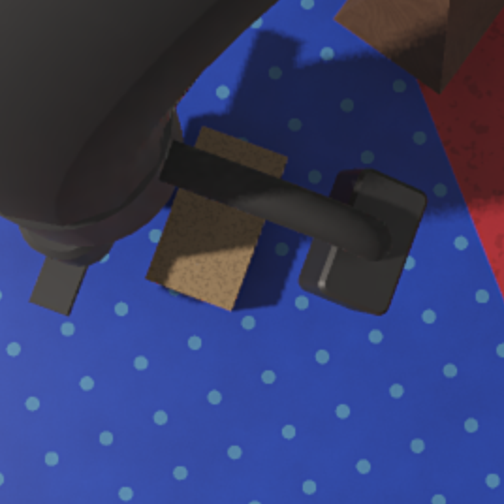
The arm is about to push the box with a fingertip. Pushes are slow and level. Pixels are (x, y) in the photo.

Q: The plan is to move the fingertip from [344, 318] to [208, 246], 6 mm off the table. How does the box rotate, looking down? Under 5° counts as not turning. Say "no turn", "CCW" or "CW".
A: CW
